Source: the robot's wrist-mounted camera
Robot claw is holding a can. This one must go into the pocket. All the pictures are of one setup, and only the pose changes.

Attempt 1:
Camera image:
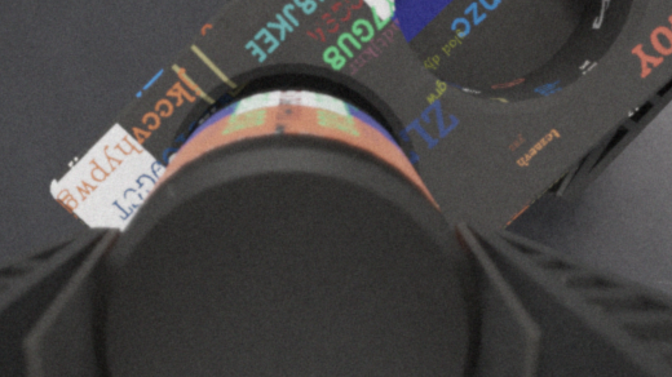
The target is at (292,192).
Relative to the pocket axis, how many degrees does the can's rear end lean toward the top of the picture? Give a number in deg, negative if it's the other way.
0.0

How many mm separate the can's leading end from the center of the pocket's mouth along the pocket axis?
Hard to tell from nearly end-on: about 6 to 22 mm. A side view would help.

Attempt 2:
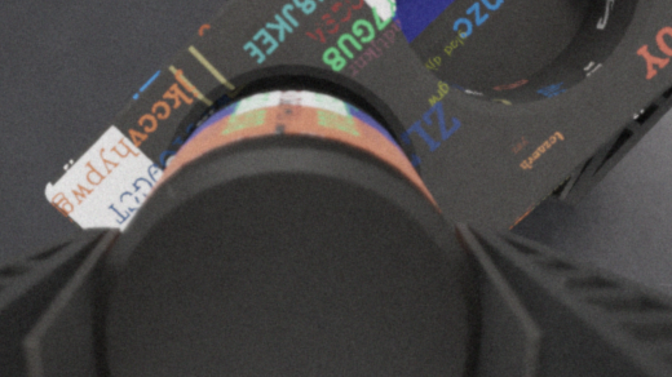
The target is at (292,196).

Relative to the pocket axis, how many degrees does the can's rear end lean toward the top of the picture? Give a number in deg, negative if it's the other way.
0.0

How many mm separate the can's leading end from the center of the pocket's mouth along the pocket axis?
Hard to tell from nearly end-on: about 3 to 19 mm. A side view would help.

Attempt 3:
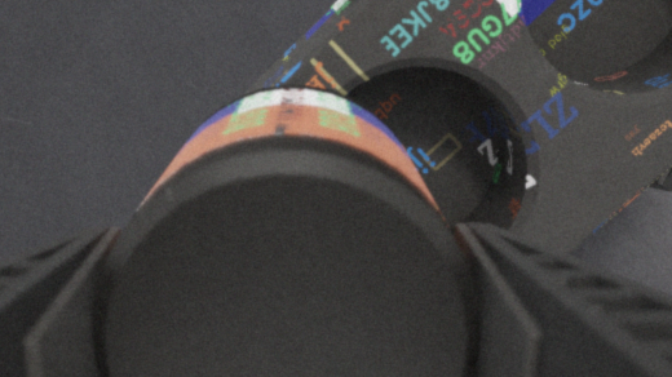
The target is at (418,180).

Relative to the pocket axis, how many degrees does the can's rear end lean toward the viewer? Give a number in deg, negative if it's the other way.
0.2
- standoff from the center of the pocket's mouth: 18 mm
